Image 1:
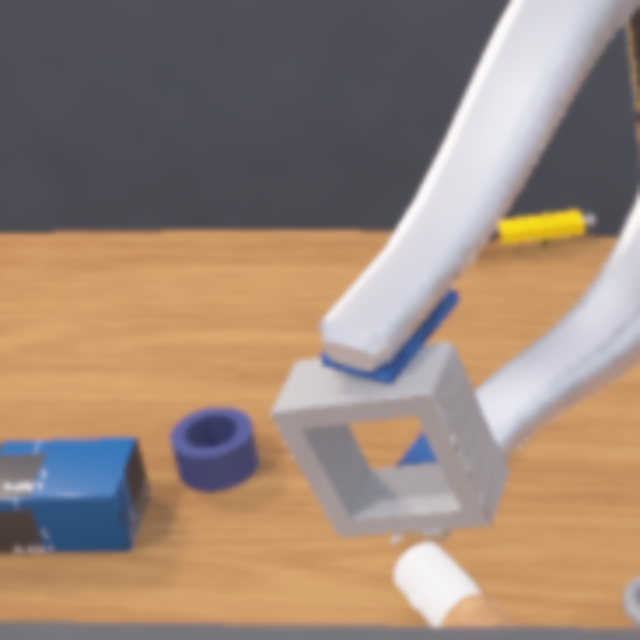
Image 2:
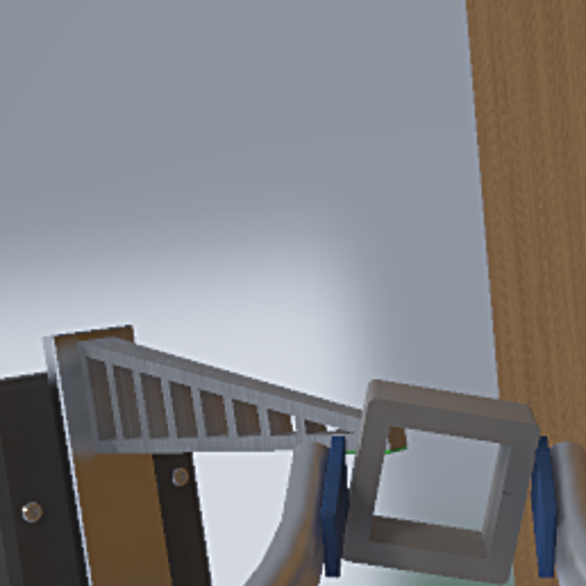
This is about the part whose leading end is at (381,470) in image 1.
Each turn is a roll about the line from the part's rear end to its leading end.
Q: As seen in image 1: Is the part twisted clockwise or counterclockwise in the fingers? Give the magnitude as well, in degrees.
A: Counterclockwise, 11°
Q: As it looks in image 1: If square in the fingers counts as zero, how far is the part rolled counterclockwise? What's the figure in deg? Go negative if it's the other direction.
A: 11
